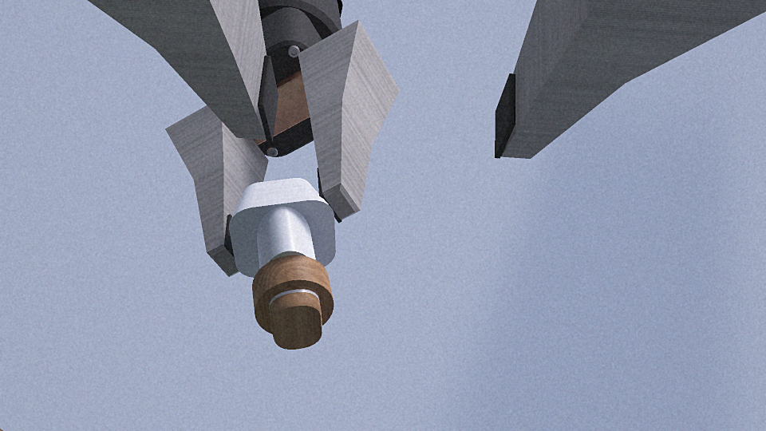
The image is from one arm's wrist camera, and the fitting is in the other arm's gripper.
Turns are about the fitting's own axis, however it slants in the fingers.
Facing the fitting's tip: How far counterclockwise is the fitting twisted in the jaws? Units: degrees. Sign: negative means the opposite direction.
-27.6
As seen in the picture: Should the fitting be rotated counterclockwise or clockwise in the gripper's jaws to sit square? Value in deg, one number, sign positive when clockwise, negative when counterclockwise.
-27.6
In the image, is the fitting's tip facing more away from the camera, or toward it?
toward
